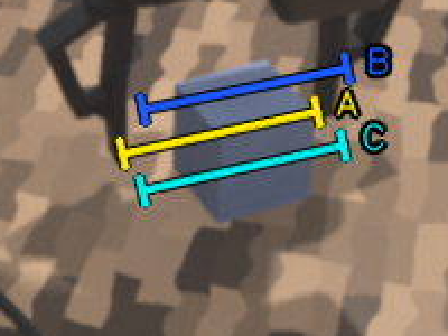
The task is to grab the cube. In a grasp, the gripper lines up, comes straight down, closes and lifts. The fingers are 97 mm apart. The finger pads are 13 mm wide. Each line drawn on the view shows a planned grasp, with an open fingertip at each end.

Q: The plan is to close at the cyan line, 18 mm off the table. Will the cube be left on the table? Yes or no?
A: No
